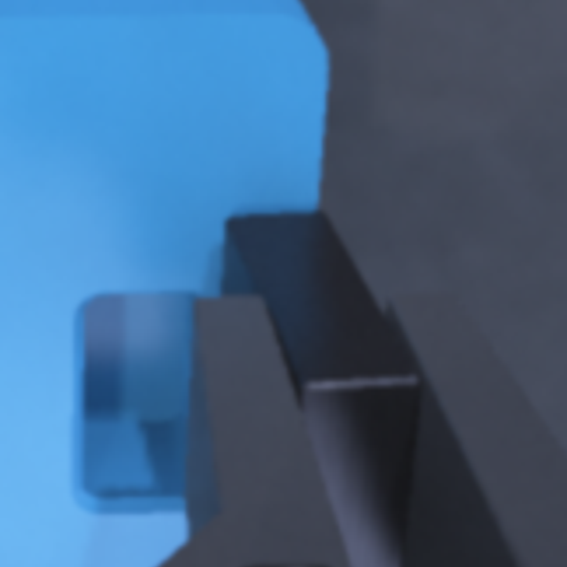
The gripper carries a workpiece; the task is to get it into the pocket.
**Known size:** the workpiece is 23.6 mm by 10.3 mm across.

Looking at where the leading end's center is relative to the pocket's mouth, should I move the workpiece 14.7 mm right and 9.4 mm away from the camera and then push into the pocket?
No. That move goes the wrong way. Swing the workpiece's tail end 3.5° left, pivoting on its leading end. Move the workpiece 14.7 mm left and 9.4 mm away from the camera. Then push it straight in.

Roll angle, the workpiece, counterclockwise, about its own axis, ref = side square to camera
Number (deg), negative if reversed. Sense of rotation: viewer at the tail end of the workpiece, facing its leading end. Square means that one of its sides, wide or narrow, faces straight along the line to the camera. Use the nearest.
-23.1
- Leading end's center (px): [268, 313]
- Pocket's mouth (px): [144, 406]
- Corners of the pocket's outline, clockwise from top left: [85, 302], [210, 299], [199, 504], [82, 506]
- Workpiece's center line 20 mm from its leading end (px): [332, 457]
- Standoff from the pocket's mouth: 1.9 mm
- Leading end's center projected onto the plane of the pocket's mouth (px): [264, 301]
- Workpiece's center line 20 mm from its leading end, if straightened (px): [318, 458]
